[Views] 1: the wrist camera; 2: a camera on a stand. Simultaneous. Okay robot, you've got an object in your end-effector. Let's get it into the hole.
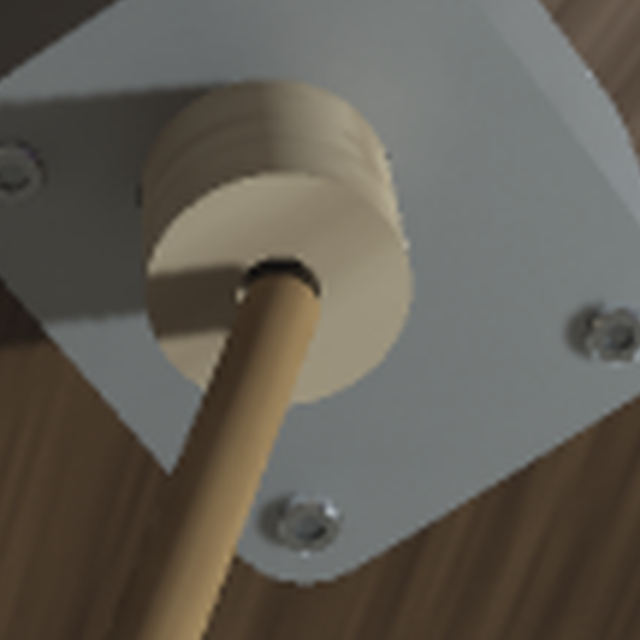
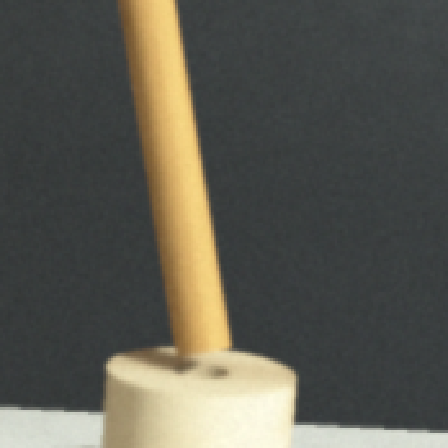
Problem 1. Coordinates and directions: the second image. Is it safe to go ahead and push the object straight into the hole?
Not yet. Swing the object's rear end 14° right and 9° towards the camera, pivoting on its leading end. Then slide it straight in.
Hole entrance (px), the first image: [278, 292]
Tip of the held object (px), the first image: [281, 307]
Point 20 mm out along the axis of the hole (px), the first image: [301, 471]
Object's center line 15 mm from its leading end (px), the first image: [225, 452]
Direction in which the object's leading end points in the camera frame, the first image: [0.30, -0.41, 0.86]
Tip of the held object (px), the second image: [203, 351]
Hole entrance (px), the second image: [201, 371]
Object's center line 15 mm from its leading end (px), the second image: [175, 180]
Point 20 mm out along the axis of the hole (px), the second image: [218, 144]
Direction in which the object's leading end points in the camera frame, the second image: [0.16, 0.99, -0.04]
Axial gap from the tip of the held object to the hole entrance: 1.8 mm
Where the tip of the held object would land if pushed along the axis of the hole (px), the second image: [201, 371]
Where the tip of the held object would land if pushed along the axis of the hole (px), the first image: [279, 292]

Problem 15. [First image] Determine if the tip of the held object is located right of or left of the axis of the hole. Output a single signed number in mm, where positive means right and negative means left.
0.1

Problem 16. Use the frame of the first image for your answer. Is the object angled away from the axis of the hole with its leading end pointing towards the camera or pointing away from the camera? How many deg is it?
2° towards

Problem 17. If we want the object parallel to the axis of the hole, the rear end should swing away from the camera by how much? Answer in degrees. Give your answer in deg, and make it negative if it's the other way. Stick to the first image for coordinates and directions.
-2

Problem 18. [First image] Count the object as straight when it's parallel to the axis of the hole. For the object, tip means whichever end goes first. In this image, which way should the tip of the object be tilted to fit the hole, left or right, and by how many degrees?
Left, 16 degrees
